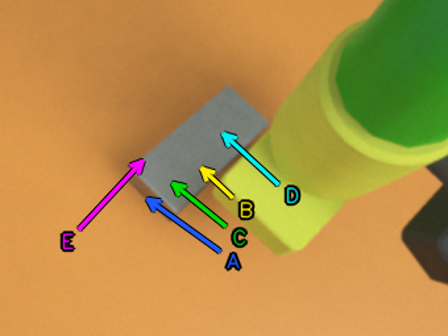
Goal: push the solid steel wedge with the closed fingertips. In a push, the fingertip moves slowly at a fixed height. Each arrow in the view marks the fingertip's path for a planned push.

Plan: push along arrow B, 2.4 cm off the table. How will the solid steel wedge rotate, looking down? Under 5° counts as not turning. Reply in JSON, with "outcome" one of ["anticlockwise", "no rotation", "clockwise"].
{"outcome": "no rotation"}
